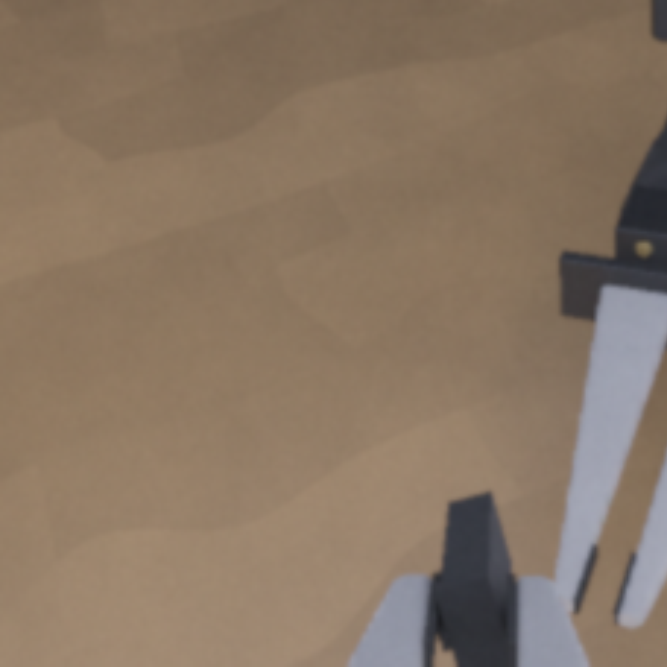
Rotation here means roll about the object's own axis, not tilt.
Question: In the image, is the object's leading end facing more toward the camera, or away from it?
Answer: Away
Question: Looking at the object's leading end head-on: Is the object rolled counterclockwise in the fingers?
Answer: No
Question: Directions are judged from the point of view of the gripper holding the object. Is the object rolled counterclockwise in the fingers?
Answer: Yes
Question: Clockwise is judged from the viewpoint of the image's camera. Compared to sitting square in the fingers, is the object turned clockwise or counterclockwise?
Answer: Counterclockwise
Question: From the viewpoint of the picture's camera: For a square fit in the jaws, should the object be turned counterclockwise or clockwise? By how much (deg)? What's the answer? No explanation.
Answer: Clockwise, 16°
